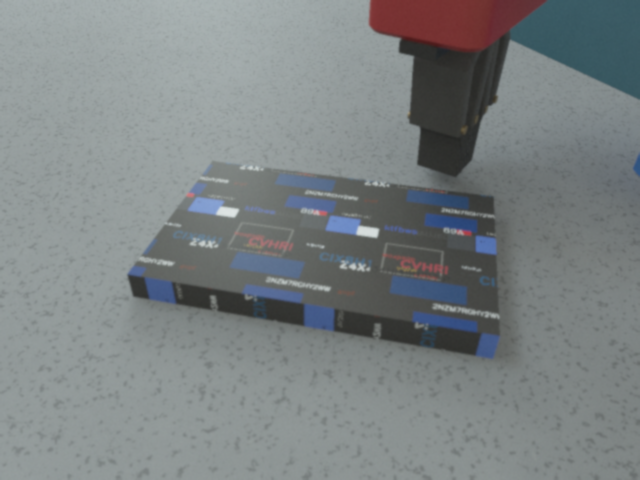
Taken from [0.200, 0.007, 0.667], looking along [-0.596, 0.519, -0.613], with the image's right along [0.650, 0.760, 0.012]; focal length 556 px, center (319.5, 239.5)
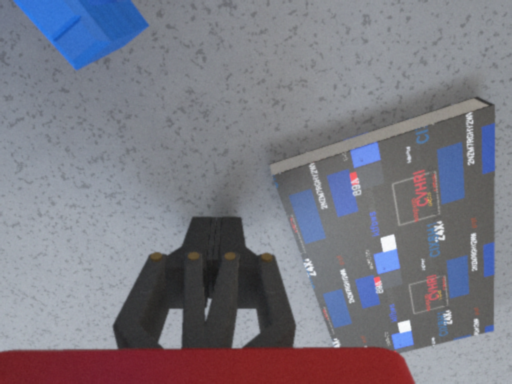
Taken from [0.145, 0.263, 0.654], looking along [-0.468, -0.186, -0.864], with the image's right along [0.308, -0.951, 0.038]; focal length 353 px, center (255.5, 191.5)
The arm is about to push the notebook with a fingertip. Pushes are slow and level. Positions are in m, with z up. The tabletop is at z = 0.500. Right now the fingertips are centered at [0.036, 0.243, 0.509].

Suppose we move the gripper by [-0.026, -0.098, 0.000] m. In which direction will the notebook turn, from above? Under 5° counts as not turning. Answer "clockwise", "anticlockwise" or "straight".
anticlockwise
